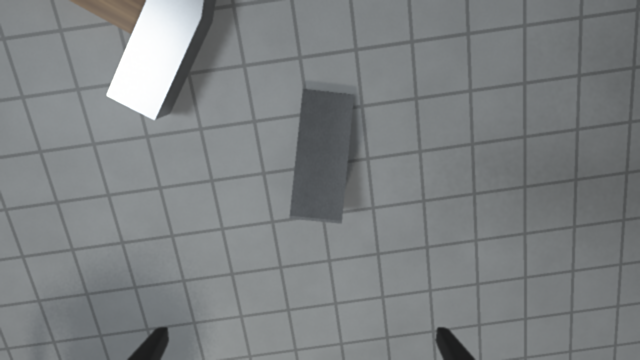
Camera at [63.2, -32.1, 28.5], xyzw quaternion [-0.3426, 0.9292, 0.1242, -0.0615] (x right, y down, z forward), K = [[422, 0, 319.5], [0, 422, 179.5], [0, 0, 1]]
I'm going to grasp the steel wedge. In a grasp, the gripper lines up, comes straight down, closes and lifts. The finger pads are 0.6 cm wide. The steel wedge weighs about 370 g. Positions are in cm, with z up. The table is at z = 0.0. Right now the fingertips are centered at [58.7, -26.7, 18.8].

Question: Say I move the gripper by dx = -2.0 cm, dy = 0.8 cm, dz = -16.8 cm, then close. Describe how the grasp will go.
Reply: It's held firmly, and lifts cleanly.
